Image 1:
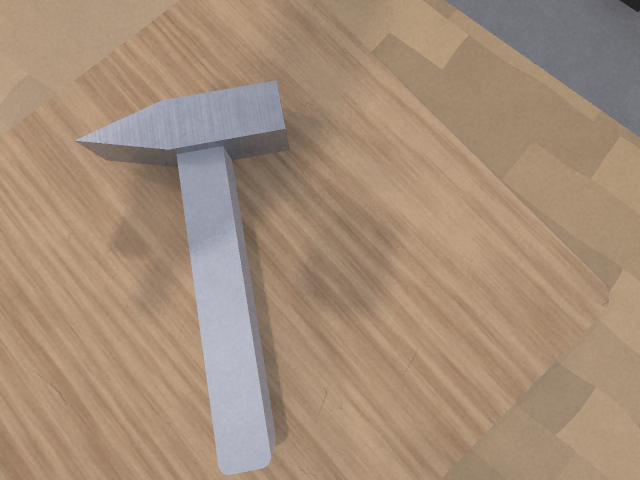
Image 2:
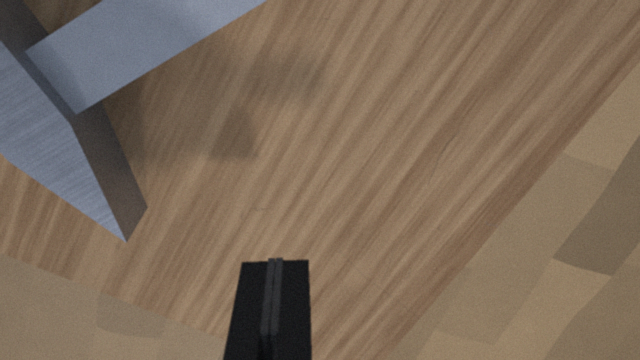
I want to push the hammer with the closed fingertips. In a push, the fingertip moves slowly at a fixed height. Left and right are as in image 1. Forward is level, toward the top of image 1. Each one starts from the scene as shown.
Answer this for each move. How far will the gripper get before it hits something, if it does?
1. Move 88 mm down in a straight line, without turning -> About 74 mm
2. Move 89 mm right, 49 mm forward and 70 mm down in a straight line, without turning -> About 95 mm
